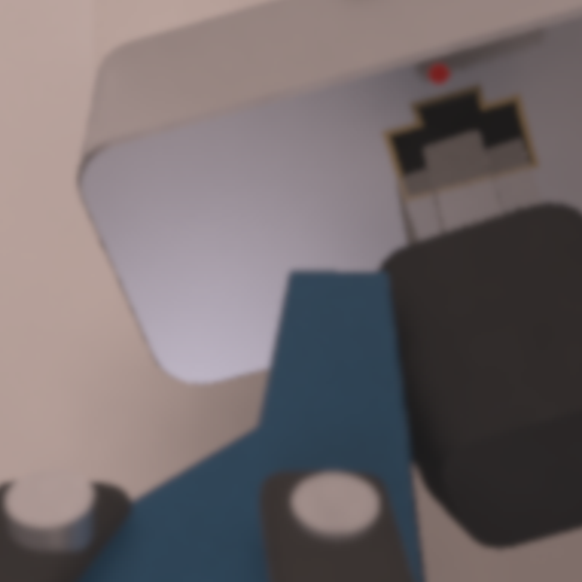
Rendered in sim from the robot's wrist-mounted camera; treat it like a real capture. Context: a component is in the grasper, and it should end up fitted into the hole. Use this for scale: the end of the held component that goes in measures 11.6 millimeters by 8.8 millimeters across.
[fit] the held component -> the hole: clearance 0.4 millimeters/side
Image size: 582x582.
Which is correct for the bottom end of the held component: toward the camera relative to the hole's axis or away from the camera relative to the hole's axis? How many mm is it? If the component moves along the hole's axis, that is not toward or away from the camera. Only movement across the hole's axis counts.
toward, 2.1 mm
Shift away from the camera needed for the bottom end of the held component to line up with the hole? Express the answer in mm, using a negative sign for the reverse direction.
2.1
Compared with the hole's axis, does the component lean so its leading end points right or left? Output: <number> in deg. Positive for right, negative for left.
0.0
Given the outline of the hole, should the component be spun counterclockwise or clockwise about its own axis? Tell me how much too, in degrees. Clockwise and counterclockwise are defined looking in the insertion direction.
clockwise, 3.3°
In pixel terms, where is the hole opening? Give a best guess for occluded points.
[461, 149]
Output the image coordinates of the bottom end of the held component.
[468, 186]
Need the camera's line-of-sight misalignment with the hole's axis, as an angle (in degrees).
32.7°
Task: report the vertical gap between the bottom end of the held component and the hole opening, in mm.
9.5 mm
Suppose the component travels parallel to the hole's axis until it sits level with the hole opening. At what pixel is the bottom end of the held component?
[454, 132]
